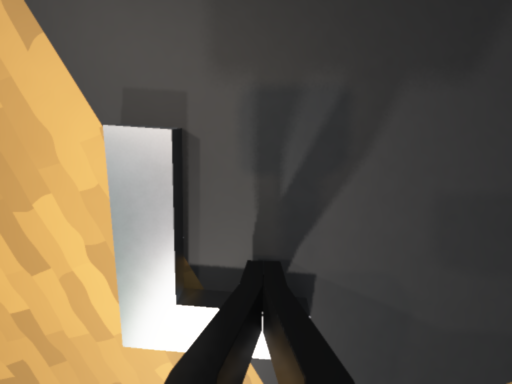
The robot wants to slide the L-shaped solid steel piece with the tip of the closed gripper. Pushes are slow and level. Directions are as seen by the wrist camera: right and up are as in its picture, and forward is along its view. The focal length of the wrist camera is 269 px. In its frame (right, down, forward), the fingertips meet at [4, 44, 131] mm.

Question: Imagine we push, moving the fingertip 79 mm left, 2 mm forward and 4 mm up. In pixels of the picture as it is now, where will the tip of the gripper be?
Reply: [103, 272]

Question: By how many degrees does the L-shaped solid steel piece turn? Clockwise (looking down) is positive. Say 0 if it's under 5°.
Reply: 0
